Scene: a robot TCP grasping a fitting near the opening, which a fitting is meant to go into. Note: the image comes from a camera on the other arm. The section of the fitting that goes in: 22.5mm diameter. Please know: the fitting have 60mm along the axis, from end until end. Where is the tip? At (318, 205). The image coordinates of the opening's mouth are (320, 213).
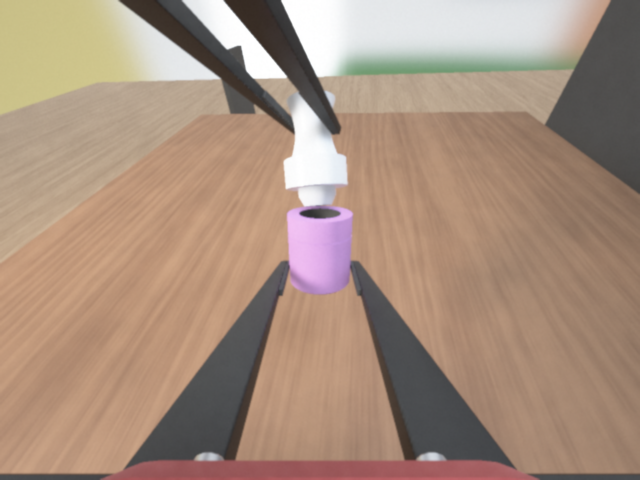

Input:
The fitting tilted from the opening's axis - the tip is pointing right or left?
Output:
Right
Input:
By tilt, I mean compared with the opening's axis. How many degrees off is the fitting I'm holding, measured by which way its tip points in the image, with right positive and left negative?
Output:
4°
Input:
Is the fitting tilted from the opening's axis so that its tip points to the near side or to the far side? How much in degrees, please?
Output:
Near side, 15°
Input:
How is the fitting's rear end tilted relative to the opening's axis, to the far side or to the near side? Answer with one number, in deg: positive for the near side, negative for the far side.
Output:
-15
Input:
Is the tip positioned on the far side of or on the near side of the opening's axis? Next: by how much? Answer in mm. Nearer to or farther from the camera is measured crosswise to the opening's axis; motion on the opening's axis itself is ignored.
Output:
Unclear from this view: probably between 4.0 mm to the far side and 14.0 mm to the far side. A closer look or another angle would help.
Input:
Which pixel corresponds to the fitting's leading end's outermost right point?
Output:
(331, 204)
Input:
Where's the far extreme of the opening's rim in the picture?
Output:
(319, 208)
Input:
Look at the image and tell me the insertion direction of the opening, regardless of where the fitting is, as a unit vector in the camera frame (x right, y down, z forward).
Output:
[0.00, 0.94, 0.35]
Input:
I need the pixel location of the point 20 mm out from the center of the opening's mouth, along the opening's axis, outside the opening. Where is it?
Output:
(320, 178)
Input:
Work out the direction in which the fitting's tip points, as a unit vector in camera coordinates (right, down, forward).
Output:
[0.07, 0.99, 0.10]
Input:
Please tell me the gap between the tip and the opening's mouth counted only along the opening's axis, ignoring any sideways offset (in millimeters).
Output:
2.9 mm
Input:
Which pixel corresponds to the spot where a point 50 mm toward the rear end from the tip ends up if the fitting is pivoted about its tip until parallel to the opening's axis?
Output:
(317, 114)
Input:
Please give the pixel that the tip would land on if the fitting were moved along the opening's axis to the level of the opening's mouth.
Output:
(318, 210)
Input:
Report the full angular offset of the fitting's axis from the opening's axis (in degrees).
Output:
15°
